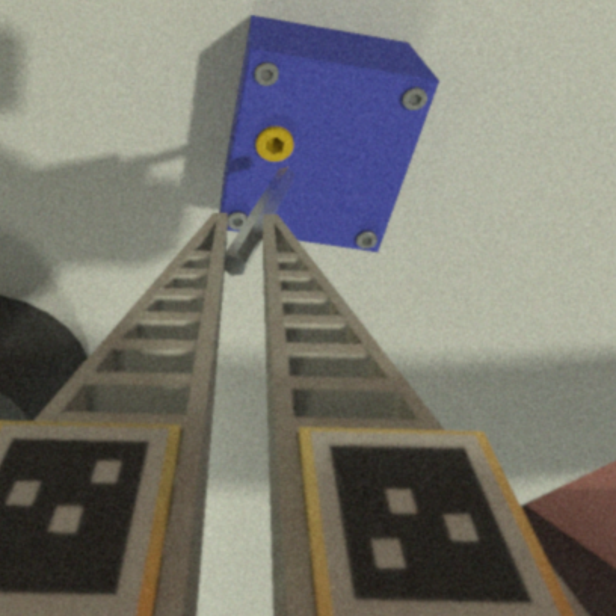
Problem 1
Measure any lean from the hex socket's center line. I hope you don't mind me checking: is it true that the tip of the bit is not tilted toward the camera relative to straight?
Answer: Yes

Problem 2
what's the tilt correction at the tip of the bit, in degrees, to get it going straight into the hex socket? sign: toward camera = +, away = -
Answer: +9°

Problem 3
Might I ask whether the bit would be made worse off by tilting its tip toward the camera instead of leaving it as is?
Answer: No

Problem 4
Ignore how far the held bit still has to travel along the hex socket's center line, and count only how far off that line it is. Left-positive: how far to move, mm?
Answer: 2.4 mm

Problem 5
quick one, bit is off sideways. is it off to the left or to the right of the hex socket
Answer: to the right

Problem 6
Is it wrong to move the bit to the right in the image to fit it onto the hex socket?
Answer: Yes

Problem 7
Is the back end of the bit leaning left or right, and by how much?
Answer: Left, 15°

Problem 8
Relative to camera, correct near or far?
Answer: Far
